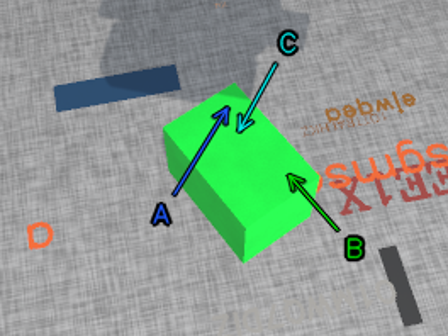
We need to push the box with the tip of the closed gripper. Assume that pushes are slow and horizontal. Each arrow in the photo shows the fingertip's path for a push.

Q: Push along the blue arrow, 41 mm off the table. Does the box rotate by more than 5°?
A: Yes
